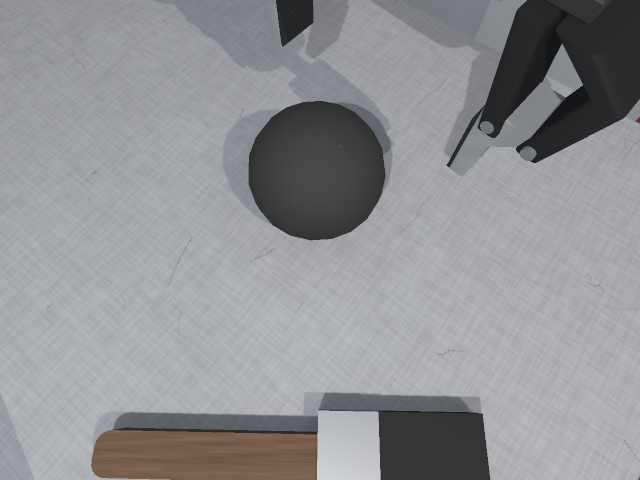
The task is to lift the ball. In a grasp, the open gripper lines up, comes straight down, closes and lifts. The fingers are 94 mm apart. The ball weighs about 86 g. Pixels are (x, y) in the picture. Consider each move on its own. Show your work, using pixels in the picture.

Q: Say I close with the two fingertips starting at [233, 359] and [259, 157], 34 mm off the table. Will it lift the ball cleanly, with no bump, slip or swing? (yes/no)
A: Way in: a finger hits the ball at [274, 126].
Answer: no

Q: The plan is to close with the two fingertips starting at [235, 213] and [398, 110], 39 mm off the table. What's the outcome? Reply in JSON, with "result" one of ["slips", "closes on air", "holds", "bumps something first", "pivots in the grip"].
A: Way in: clear.
The fingers overlap it by 26 mm from their tips.
Width at the pads: 62 mm
Once gripped, the pads press on it about 10° from head-on.
Weight: about 86 g
Center of mass: [316, 172], 1 mm horizontally from the middle of where it's gripped
The pads can hold that.
Answer: {"result": "holds"}

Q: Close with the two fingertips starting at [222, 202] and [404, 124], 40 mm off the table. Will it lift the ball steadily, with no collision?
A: Way in: clear.
The fingers overlap it by 25 mm from their tips.
Width at the pads: 62 mm
Once gripped, the pads press on it about 10° from head-on.
Weight: about 86 g
Center of mass: [316, 172], 1 mm horizontally from the middle of where it's gripped
The pads can hold that.
Answer: Yes.

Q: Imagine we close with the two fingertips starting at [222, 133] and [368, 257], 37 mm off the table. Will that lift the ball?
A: Way in: clear.
The fingers overlap it by 27 mm from their tips.
Width at the pads: 61 mm
Once gripped, the pads press on it about 15° from head-on.
Weight: about 86 g
Center of mass: [316, 172], 17 mm horizontally from the middle of where it's gripped
The pads can hold that.
Answer: Yes.

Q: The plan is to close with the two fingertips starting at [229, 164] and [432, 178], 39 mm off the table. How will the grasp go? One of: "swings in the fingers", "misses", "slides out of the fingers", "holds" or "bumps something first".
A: Way in: clear.
The fingers overlap it by 26 mm from their tips.
Width at the pads: 63 mm
Once gripped, the pads press on it about 10° from head-on.
Weight: about 86 g
Center of mass: [316, 172], 2 mm horizontally from the middle of where it's gripped
The pads can hold that.
Answer: holds
